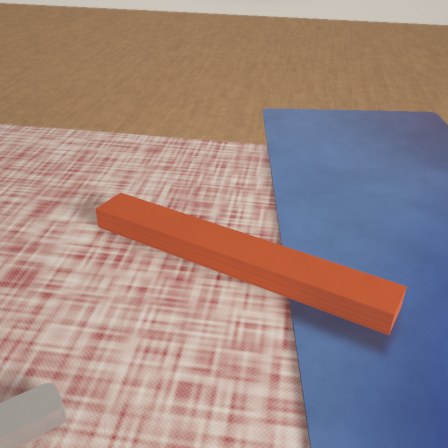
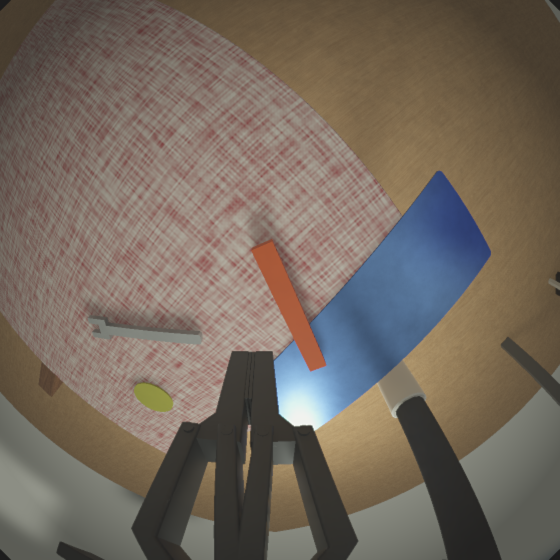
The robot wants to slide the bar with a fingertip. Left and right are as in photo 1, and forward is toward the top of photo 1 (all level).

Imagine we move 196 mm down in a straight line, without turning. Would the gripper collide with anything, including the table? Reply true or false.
true
